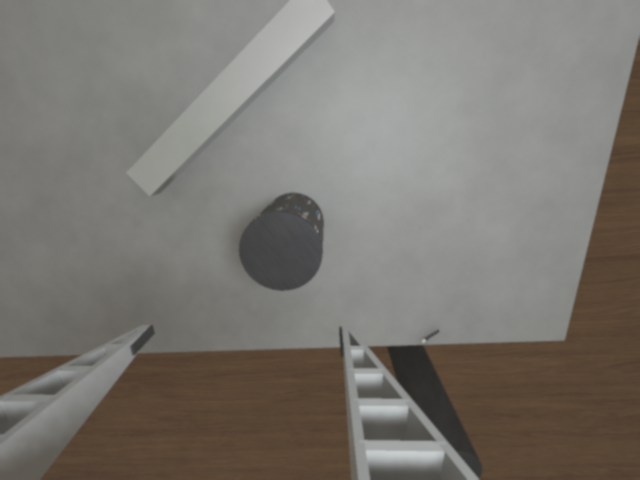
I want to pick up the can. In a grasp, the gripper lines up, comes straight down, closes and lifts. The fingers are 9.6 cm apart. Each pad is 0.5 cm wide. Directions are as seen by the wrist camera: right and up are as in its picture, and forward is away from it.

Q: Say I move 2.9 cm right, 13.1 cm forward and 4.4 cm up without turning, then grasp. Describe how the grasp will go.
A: A finger hits the can on the way in.

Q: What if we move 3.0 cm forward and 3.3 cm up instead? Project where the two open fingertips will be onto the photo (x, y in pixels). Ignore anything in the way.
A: (181, 261) and (335, 261)

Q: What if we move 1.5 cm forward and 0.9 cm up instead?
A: (169, 305) and (337, 306)

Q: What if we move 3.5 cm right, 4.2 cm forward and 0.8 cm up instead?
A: (243, 297) and (388, 298)

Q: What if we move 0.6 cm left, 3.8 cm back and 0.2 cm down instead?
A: (79, 366) and (328, 368)
